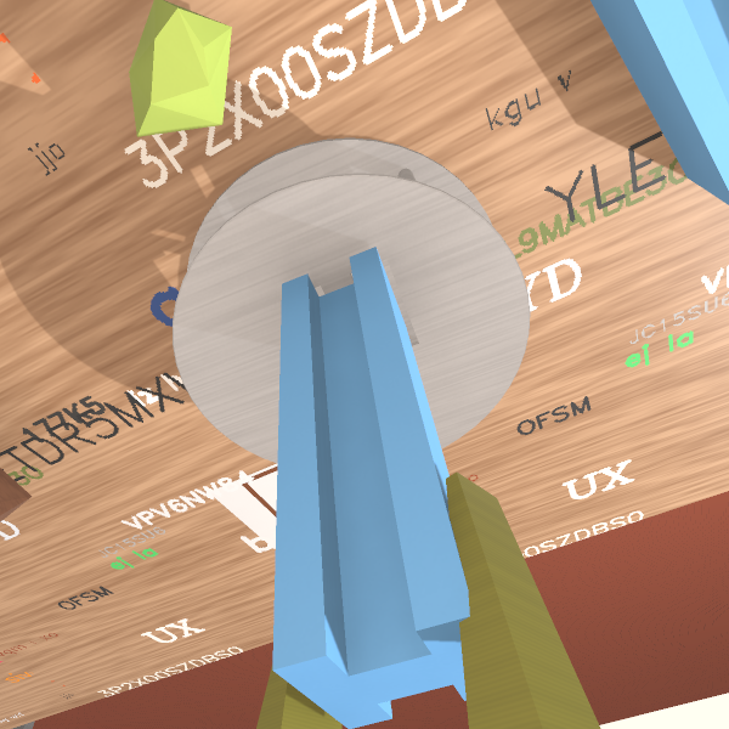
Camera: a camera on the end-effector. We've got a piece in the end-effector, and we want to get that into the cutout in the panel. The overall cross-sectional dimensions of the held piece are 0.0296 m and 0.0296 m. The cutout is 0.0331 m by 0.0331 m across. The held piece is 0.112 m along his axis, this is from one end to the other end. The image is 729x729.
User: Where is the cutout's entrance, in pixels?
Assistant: [355, 322]
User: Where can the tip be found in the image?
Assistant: [347, 306]
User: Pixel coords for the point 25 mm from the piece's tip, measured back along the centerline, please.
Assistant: [354, 353]
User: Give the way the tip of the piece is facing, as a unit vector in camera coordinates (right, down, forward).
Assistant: [-0.11, -0.67, 0.73]
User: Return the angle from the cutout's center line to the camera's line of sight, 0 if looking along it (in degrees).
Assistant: 33.2 degrees
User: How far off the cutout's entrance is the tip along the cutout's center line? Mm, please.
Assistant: 1.7 mm
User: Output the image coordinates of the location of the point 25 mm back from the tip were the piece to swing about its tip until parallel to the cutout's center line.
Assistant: [353, 354]
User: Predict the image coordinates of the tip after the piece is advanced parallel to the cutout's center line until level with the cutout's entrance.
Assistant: [346, 303]
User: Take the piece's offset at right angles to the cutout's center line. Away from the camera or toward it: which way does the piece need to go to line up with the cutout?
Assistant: away
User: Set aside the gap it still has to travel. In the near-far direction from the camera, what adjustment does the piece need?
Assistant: Move it farther from the camera.
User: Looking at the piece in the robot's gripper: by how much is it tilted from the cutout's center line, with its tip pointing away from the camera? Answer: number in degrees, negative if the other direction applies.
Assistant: 0.7
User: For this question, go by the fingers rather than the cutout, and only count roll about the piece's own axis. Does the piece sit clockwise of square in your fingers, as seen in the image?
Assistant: Yes
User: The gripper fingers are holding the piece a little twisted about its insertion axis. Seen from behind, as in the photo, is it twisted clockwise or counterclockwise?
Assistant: Clockwise
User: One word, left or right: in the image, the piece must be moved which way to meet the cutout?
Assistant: right
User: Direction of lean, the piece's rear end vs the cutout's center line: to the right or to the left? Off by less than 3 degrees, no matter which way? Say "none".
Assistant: none
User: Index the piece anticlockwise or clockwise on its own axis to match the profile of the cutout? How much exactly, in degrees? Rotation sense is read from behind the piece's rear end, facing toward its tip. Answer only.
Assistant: anticlockwise, 0.8 degrees
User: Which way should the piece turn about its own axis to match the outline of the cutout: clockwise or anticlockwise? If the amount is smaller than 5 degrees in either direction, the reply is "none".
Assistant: none
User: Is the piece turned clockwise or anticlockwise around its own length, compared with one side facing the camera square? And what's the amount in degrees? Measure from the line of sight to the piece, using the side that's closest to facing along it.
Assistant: anticlockwise, 14.1 degrees
